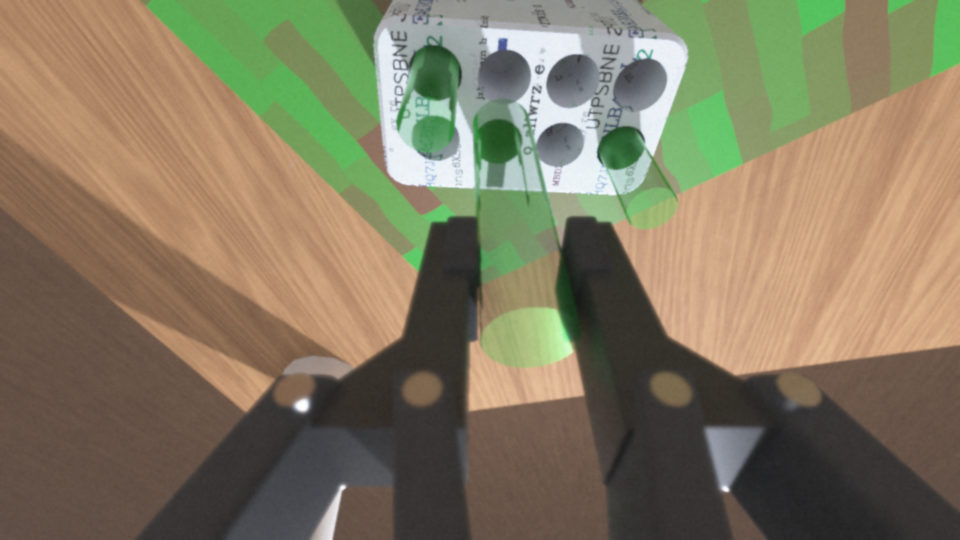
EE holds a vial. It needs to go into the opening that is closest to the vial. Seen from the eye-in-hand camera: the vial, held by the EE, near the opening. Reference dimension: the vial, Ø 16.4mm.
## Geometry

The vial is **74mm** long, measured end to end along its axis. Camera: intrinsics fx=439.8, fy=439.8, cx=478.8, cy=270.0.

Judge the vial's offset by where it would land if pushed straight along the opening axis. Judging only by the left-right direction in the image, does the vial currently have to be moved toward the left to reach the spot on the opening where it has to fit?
No
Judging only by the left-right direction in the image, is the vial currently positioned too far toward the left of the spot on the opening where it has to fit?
Yes
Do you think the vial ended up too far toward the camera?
Yes
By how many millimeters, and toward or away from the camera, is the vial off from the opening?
1.4 mm toward the camera.
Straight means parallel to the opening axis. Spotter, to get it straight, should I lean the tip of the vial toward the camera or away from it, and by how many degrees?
Away from the camera, 2°
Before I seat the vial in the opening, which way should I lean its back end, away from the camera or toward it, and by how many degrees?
Toward the camera, by 2 degrees.
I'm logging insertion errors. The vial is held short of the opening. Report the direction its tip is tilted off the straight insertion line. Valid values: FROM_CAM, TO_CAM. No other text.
TO_CAM
